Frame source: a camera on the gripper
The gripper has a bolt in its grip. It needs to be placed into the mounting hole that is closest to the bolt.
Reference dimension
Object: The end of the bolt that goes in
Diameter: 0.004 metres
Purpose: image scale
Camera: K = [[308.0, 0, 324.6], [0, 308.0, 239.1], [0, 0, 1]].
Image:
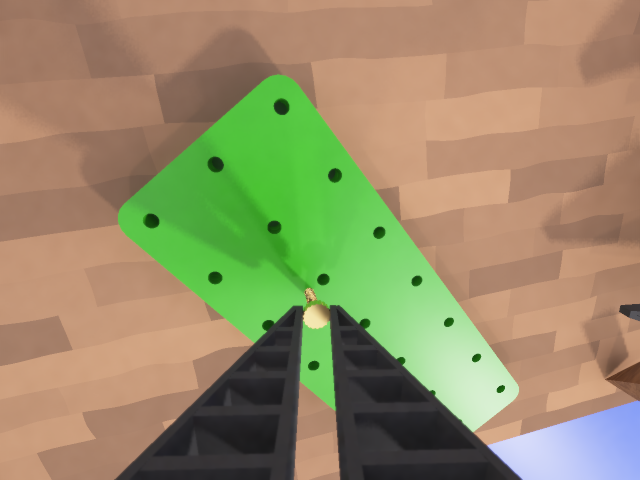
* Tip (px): (309, 292)
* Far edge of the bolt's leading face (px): (310, 296)
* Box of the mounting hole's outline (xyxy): [317, 273, 329, 285]
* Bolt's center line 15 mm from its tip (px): (315, 311)
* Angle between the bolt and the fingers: 10 deg
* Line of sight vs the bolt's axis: 28 deg
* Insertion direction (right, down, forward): [-0.20, -0.30, 0.93]
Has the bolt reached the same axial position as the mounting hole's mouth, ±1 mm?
Yes
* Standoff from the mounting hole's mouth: 0.1 mm
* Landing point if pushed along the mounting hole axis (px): (309, 292)
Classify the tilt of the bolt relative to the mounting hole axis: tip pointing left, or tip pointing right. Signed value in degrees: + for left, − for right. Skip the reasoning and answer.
0
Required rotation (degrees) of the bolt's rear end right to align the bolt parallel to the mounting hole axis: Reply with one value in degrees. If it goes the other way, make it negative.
0
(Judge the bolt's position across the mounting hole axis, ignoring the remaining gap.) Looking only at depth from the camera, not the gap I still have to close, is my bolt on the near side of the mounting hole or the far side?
It's on the far side.
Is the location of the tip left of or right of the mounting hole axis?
Left
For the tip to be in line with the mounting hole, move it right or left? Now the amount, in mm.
Right, 7.0 mm
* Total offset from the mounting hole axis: 7.5 mm
